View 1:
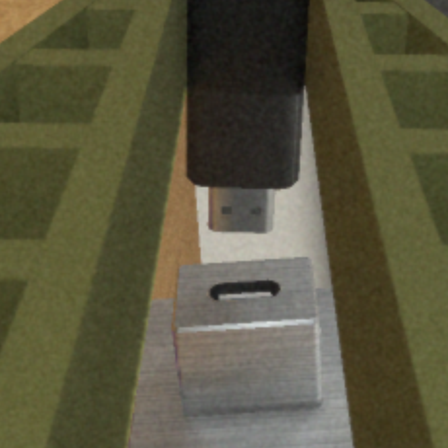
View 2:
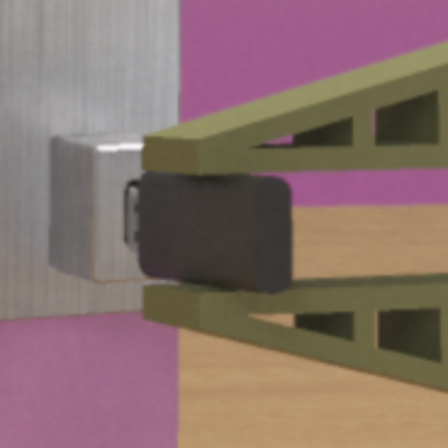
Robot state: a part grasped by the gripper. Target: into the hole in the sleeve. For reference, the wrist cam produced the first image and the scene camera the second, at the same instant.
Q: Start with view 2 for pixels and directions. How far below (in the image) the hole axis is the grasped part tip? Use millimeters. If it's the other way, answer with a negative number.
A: 1.0
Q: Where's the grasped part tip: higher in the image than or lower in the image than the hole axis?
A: lower
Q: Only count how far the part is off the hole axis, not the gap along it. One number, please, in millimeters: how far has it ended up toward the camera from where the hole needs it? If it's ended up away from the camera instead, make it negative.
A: +3.0 mm
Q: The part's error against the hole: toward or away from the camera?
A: Toward
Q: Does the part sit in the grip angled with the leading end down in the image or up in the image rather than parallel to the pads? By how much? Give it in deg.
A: 1.0 deg down
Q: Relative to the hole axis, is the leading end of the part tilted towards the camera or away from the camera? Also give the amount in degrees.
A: 6.7 deg away
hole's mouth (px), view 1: (244, 290)
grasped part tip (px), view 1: (240, 228)
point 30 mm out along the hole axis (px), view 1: (227, 78)
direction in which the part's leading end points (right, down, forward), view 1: [-0.04, 0.95, 0.31]
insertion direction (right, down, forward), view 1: [0.06, 0.92, 0.40]
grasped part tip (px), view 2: (136, 221)
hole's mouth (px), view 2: (135, 213)
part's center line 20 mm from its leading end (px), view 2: (189, 226)
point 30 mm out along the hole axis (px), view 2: (236, 243)
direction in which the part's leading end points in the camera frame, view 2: [-0.35, 0.11, 0.93]
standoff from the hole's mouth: 7.2 mm
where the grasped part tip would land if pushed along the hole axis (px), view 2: (113, 214)
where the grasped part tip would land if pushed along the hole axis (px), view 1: (244, 273)
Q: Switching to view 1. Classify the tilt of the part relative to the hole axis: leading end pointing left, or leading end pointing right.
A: left
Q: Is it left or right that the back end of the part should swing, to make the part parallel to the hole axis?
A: left
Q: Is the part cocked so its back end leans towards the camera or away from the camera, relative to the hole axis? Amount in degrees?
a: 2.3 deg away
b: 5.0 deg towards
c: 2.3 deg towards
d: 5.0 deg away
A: d
